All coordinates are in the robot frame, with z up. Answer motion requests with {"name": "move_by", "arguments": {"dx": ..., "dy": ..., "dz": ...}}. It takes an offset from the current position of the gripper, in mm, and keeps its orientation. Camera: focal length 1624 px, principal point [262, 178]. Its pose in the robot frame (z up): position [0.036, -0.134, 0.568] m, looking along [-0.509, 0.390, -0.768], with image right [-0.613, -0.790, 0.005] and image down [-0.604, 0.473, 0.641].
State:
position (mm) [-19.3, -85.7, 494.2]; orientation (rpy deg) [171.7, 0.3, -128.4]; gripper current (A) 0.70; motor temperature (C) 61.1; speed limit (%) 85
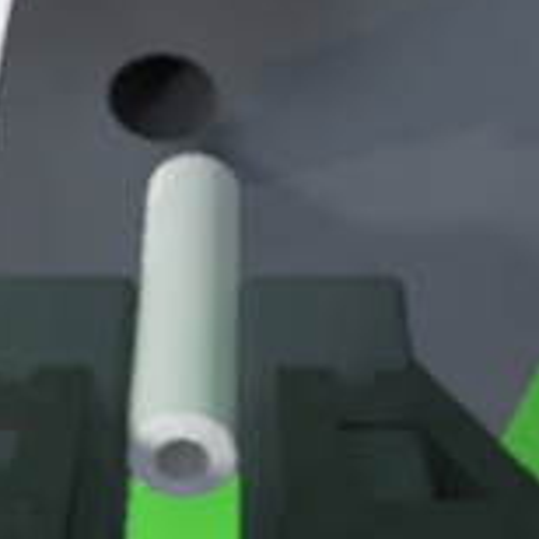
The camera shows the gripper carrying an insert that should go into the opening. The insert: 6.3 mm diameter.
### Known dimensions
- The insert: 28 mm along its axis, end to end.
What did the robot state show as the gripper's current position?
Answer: [-19.3, -85.7, 494.2]

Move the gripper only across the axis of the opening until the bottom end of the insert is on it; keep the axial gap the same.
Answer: {"name": "move_by", "arguments": {"dx": 5.9, "dy": -1.9, "dz": 0.0}}

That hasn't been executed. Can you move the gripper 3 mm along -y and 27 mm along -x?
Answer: {"name": "move_by", "arguments": {"dx": -27.0, "dy": -3.0, "dz": 0.0}}
